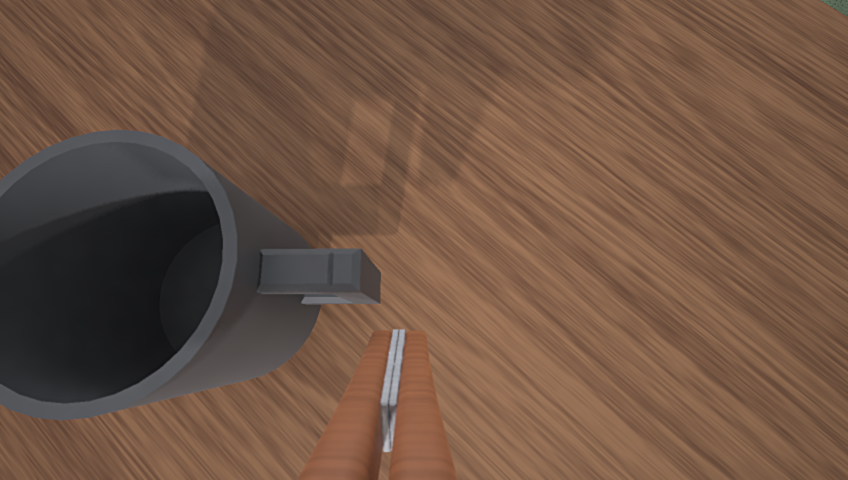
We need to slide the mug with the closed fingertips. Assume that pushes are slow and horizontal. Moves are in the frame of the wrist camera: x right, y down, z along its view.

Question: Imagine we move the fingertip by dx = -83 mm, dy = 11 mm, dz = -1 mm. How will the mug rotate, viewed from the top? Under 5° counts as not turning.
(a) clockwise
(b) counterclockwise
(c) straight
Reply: a

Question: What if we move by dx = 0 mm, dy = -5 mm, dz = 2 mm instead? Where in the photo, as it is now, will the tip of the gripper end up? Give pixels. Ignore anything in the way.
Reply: (400, 331)

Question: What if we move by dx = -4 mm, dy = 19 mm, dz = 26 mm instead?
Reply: (393, 381)

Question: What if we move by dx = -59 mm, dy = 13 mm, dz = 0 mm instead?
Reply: (199, 394)

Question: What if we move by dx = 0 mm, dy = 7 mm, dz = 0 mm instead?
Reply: (399, 373)

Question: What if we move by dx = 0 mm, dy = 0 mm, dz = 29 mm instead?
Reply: (404, 328)

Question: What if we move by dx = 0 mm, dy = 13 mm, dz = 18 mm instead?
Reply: (403, 371)

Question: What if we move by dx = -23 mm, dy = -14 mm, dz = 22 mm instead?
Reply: (337, 291)
